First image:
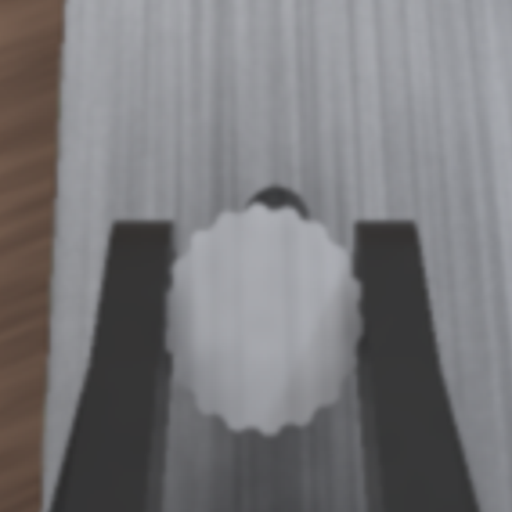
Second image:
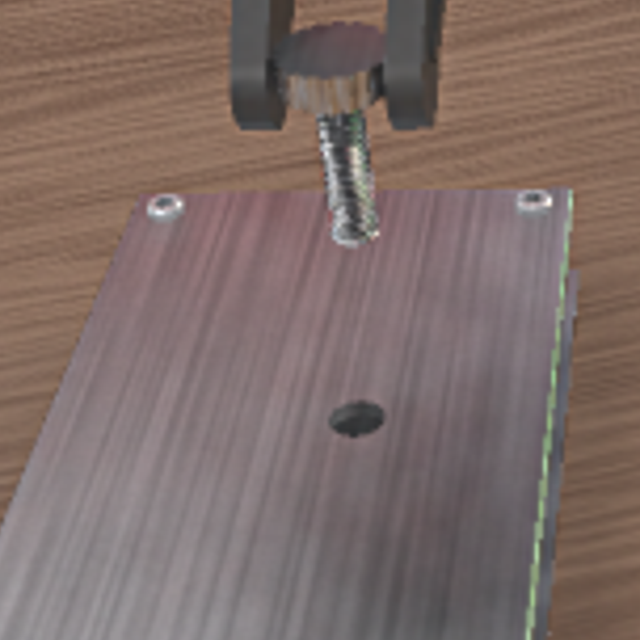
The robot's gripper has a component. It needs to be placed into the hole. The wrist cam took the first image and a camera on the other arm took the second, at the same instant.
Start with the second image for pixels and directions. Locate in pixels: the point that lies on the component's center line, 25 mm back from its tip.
(333, 55)
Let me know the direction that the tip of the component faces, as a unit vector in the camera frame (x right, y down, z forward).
[0.07, 0.84, 0.53]
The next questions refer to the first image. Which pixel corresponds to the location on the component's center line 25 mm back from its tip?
(263, 314)
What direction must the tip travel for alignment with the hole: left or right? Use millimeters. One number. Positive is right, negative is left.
1.1
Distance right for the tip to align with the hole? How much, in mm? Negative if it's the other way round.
1.1
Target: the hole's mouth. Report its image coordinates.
(276, 222)
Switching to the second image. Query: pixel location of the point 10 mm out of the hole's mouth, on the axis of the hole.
(349, 355)
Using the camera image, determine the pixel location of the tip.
(354, 233)
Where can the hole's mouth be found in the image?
(357, 418)
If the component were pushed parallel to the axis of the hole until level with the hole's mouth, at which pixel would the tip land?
(373, 387)
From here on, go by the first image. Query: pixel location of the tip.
(265, 299)
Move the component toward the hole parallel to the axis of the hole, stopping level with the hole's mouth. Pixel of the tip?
(266, 289)
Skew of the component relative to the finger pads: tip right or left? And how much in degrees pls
0°
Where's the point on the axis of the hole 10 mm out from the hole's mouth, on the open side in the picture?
(276, 221)
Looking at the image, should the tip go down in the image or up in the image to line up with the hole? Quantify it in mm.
Up, 6.5 mm
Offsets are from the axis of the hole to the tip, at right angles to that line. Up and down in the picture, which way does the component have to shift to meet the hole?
Up
